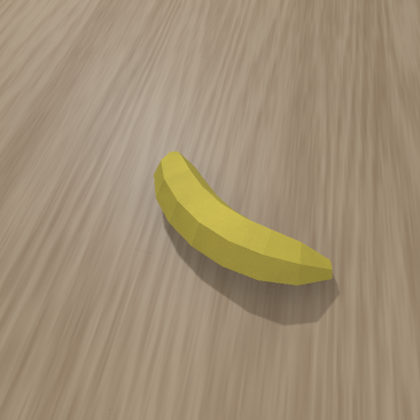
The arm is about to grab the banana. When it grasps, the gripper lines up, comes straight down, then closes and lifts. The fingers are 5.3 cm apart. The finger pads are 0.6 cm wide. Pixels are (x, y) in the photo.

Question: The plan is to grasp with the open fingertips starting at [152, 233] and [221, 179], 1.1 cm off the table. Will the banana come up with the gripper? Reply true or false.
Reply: true
